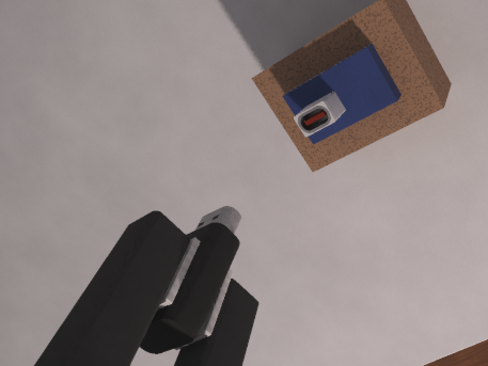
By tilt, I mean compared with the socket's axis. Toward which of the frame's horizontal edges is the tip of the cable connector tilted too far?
Toward the top edge
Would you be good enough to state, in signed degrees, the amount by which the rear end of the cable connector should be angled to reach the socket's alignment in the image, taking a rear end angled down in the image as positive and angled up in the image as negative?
-12°
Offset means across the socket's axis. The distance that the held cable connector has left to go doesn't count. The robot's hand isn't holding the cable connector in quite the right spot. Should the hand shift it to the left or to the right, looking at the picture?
It should shift it to the right.
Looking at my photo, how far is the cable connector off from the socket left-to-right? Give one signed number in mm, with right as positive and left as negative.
-1.1 mm
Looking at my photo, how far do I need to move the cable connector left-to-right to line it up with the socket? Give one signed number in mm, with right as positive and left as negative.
+1.1 mm
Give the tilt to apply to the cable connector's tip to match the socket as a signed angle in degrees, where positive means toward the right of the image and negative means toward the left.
+7°
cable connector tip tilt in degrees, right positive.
-7
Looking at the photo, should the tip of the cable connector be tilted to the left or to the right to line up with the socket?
To the right.
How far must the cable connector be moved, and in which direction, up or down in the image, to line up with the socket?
3.4 mm up
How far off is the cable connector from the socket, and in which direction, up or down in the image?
3.4 mm down
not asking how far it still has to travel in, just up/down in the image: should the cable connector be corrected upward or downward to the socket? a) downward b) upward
b
